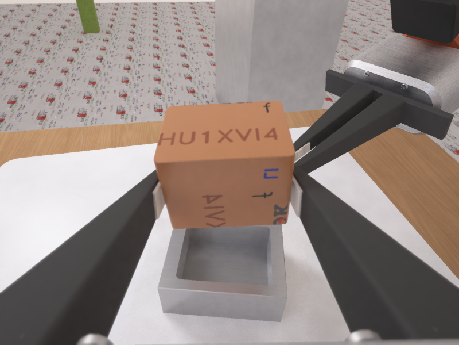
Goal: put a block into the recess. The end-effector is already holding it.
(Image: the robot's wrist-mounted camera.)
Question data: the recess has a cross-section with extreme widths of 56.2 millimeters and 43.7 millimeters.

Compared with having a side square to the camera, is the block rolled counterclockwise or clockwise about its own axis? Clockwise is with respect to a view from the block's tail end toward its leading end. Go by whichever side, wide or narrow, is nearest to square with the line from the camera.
Clockwise
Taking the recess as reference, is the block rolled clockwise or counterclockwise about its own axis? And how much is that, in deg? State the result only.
5° counterclockwise
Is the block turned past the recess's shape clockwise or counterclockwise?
counterclockwise
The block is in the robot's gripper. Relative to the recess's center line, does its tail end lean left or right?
Left
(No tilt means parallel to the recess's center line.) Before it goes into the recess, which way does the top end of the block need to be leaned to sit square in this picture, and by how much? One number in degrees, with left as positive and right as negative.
-5°
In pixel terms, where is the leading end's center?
(228, 194)
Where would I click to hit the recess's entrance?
(226, 250)
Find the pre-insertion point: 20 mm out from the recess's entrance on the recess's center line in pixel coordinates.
(227, 230)
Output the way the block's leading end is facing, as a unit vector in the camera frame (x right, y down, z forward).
[0.05, 0.74, 0.67]
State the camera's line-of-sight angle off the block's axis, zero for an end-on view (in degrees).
45
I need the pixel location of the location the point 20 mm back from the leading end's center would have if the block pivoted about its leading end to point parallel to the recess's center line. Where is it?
(230, 164)
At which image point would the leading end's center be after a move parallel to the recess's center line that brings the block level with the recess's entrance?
(226, 252)
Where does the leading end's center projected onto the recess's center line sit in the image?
(228, 192)
